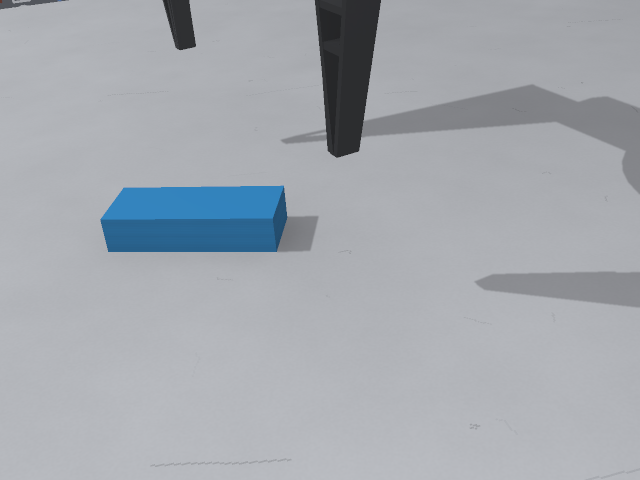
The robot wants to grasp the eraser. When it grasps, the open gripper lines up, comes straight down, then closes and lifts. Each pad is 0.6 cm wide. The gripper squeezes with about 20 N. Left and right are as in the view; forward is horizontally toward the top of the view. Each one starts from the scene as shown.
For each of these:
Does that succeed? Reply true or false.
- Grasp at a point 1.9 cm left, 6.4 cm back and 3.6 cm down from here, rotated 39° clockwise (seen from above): false
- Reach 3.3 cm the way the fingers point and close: false
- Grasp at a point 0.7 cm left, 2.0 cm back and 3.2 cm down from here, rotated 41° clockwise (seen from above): true
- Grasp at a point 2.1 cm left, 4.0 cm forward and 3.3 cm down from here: false
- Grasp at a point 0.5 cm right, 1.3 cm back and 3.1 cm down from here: false
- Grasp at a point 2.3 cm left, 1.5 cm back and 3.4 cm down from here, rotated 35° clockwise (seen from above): true
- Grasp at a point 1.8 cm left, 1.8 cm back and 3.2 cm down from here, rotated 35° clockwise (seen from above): true
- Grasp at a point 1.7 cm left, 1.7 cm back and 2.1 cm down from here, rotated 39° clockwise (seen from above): false
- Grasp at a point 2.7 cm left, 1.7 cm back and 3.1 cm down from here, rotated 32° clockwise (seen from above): true
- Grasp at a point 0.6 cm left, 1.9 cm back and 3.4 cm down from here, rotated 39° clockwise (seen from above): true
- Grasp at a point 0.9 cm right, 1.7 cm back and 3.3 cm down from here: false
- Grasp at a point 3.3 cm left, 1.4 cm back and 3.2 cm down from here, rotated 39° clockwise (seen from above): true
